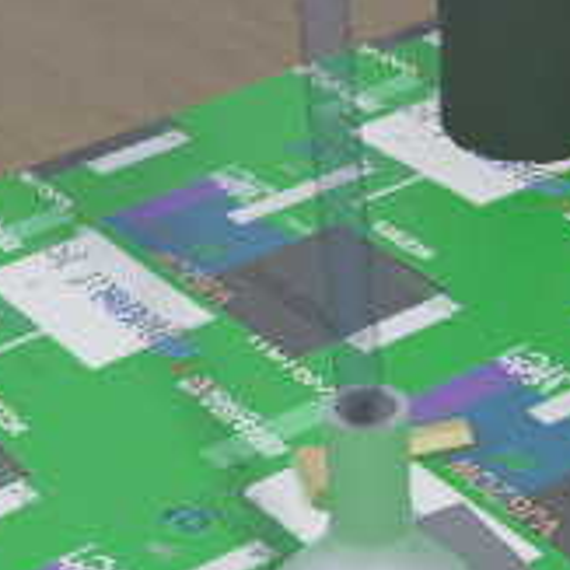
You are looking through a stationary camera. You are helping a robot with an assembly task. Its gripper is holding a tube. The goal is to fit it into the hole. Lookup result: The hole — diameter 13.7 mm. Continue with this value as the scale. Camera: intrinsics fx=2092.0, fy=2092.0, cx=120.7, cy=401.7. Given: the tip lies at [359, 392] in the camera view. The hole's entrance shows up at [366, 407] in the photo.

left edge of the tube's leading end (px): [335, 394]
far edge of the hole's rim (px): [365, 389]
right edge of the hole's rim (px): [397, 405]
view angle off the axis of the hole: 55 degrees
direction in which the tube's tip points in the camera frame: [0.13, 0.91, 0.38]
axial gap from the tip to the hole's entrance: 4.0 mm
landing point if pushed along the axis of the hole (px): [360, 407]
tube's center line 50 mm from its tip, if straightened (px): [351, 187]
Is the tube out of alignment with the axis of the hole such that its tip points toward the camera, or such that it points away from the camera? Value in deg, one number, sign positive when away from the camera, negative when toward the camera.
-11
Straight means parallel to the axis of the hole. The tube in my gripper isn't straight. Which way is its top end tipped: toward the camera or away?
Away from the camera.
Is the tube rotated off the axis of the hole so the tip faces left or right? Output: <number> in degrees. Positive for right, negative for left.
3
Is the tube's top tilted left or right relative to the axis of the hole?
left
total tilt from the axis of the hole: 12 degrees
